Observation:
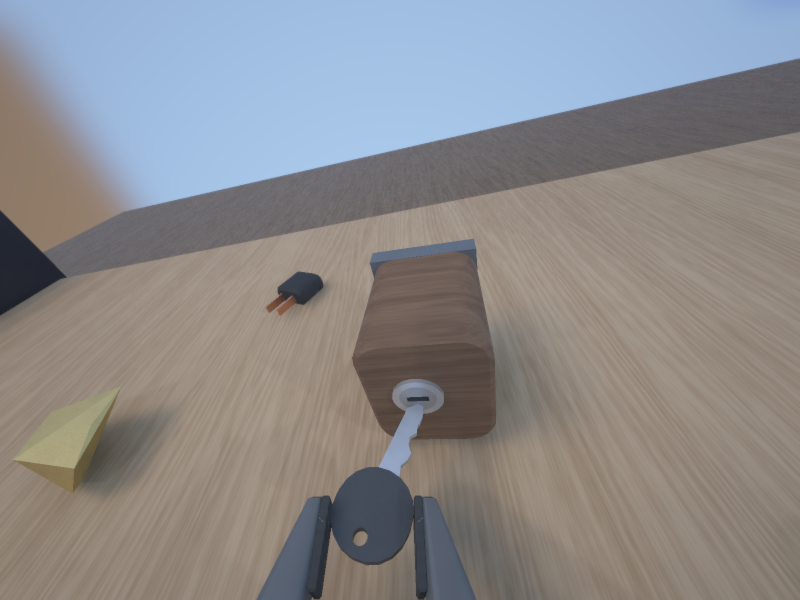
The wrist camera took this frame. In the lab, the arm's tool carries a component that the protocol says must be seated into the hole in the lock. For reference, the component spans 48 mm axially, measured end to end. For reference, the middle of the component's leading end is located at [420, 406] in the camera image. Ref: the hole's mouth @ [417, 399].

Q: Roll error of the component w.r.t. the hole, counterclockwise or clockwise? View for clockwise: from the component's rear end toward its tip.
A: clockwise
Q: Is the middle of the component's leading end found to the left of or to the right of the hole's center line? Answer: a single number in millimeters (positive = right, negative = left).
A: +1.0
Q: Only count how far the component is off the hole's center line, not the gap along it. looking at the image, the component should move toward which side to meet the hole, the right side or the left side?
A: the left side
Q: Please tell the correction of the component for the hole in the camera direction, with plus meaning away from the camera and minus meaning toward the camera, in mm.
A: -3.9 mm
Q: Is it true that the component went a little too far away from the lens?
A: Yes
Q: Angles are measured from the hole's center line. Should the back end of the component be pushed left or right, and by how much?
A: Right, 19°
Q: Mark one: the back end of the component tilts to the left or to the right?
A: left
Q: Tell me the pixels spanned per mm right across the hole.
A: 2.8
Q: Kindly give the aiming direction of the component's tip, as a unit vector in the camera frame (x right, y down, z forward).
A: [0.42, -0.58, 0.70]
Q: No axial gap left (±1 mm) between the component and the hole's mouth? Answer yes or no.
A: yes
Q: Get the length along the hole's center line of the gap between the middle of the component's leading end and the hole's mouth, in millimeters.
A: 0.5
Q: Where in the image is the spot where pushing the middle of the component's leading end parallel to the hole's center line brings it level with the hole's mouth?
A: [420, 405]
